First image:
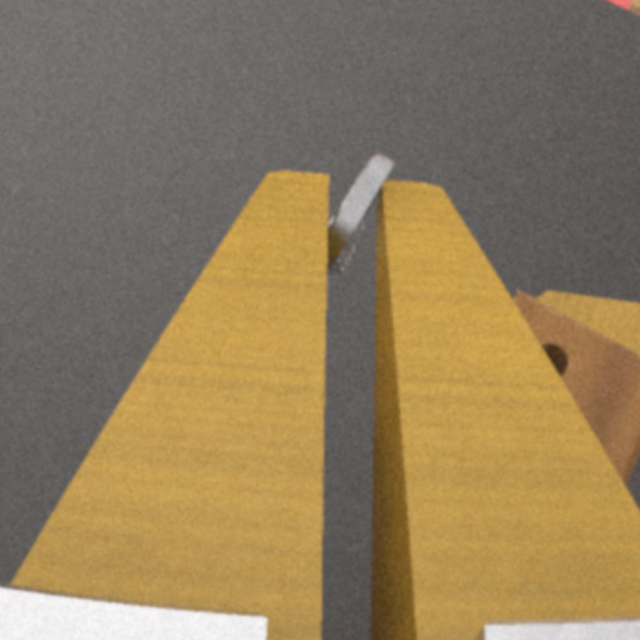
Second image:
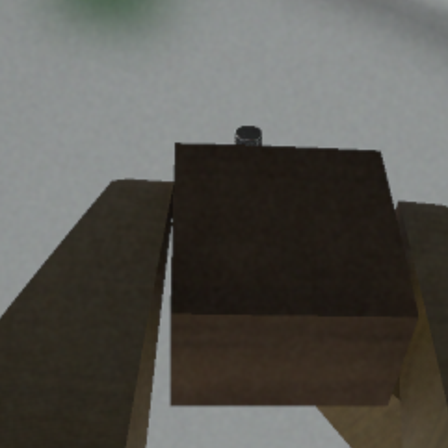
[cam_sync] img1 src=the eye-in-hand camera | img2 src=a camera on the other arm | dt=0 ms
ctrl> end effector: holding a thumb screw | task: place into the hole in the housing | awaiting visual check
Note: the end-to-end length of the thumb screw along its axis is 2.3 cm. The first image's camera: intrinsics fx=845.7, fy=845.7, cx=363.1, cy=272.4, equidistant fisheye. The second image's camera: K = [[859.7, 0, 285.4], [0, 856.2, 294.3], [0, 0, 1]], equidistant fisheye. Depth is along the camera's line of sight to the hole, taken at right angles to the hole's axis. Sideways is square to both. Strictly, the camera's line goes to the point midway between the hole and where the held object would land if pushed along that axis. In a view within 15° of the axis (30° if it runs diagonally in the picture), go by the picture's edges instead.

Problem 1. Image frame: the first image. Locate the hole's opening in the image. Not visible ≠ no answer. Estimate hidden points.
[551, 360]
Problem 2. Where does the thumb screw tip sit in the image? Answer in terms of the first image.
[330, 263]
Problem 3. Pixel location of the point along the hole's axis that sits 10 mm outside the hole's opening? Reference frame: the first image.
[578, 334]
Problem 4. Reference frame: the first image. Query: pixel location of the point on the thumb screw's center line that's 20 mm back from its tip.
[356, 206]
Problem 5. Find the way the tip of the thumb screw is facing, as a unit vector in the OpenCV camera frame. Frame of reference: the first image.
[-0.18, 0.29, 0.94]
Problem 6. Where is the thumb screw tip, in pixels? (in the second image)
[248, 132]
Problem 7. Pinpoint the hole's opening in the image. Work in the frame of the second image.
[237, 296]
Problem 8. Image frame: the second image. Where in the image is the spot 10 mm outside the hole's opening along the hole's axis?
[231, 349]
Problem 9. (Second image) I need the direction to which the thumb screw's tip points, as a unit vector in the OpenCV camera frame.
[0.03, -0.74, -0.68]
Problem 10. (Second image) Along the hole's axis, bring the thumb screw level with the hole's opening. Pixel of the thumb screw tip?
[248, 129]
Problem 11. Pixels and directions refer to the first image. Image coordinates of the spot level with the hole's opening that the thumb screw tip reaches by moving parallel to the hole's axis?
[329, 264]
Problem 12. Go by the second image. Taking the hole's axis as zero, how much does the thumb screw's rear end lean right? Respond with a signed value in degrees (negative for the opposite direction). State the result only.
4
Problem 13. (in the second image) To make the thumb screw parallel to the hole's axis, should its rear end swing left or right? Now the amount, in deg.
Left, 4 deg
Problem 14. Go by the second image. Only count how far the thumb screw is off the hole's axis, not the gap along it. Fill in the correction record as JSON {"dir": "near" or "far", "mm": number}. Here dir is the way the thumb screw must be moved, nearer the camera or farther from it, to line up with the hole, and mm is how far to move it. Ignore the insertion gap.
{"dir": "near", "mm": 31.1}
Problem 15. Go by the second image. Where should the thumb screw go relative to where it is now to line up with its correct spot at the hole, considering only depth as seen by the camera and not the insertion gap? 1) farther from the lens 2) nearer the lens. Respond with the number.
2
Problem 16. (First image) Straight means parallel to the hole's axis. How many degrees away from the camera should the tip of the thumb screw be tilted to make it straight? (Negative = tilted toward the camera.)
-4°
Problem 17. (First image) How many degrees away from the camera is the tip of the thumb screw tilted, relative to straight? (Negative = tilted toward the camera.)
4°
